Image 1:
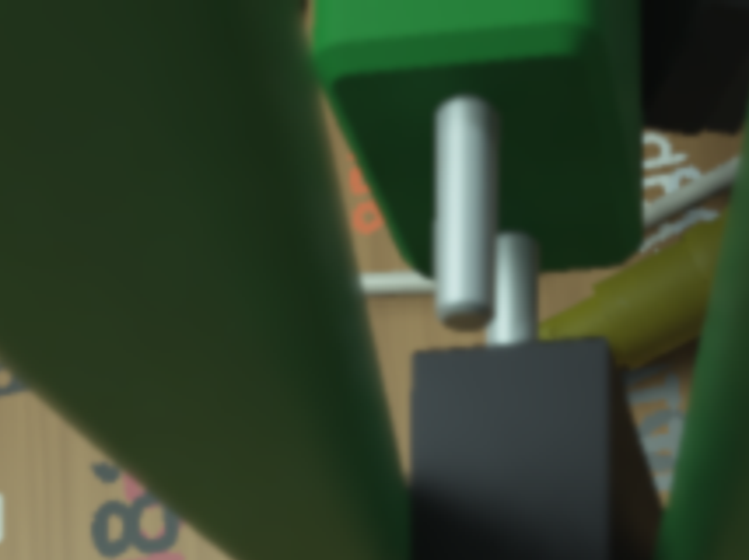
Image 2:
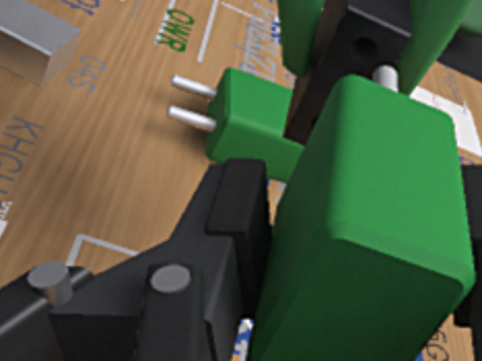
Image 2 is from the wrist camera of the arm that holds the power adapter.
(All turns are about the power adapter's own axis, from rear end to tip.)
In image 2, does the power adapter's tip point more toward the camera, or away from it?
away
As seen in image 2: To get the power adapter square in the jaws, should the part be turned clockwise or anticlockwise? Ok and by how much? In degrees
anticlockwise, 23.6°
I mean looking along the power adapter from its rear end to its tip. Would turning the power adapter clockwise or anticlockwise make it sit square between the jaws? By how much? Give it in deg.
anticlockwise, 23.6°
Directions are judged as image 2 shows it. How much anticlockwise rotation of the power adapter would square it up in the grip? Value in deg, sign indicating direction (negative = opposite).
23.6
